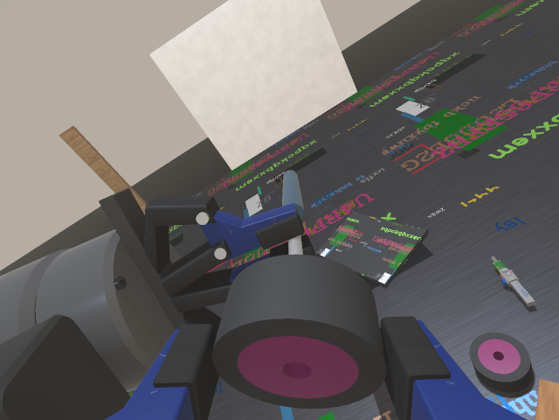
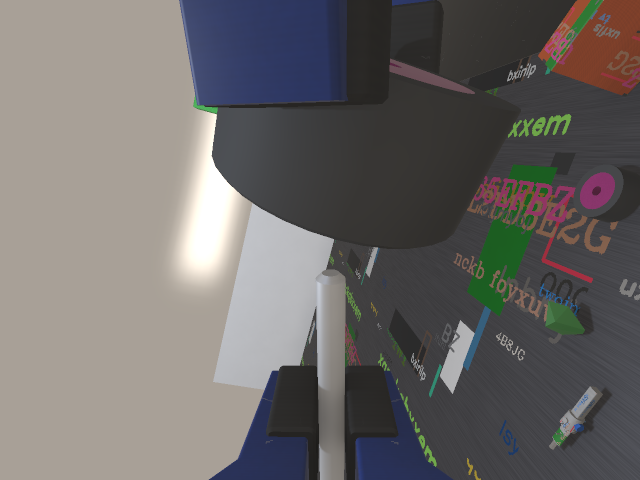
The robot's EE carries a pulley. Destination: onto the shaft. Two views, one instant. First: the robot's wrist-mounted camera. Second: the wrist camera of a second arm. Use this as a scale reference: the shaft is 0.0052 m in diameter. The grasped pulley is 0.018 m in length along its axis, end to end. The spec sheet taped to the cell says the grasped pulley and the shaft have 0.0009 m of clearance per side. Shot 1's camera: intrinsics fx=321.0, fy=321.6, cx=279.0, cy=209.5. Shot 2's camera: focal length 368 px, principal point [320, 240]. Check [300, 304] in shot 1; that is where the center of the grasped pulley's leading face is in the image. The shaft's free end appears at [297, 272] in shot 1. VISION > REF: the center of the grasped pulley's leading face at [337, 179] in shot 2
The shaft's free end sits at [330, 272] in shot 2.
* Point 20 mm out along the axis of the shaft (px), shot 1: [299, 309]
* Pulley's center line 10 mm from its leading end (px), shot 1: [298, 338]
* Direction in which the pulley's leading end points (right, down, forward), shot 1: [0.10, -0.60, 0.80]
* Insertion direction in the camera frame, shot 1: [0.02, -0.28, 0.96]
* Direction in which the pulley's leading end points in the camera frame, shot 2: [-0.27, 0.82, 0.50]
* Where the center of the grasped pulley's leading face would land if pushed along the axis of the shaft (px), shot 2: [337, 272]
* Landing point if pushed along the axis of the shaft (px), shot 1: [298, 275]

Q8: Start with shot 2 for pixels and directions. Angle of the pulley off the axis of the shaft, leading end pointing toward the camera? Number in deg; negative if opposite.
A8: -12.6

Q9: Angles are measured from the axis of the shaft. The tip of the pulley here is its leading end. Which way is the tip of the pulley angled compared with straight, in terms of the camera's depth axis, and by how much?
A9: Away from the camera, 12.6°

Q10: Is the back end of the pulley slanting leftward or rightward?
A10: It slants rightward.

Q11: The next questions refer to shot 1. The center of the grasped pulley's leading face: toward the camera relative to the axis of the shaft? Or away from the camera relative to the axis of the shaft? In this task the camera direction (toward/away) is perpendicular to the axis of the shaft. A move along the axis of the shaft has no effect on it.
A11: Away

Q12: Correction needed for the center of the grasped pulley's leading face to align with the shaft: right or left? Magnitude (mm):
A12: 0.3 mm left
